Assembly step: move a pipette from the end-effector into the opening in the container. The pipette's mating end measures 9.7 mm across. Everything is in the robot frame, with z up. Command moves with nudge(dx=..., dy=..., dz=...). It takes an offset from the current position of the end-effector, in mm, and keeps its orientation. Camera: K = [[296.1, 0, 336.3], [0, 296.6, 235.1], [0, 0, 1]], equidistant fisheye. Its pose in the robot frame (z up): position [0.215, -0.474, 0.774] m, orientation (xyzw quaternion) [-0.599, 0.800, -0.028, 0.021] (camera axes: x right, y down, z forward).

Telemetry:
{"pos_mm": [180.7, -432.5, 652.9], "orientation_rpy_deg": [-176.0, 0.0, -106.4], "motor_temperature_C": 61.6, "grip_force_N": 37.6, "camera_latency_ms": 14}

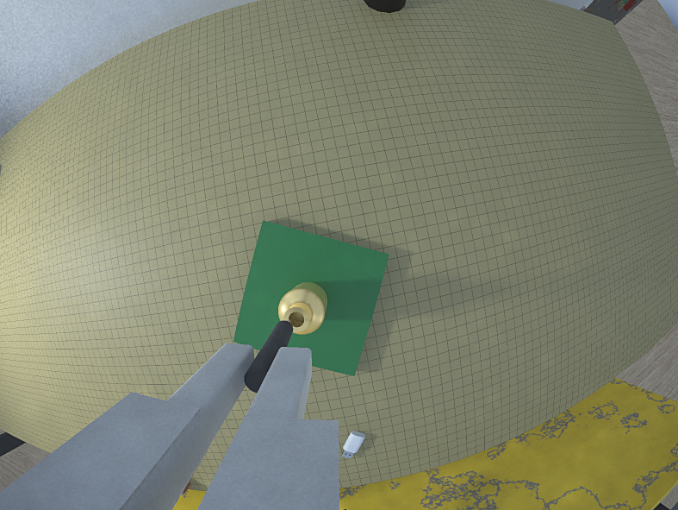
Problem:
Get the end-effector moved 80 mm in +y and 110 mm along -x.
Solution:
nudge(dx=-110.0, dy=80.0, dz=0.0)
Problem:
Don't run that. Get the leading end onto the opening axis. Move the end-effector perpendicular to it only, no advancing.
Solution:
nudge(dx=-1.4, dy=-4.6, dz=0.0)
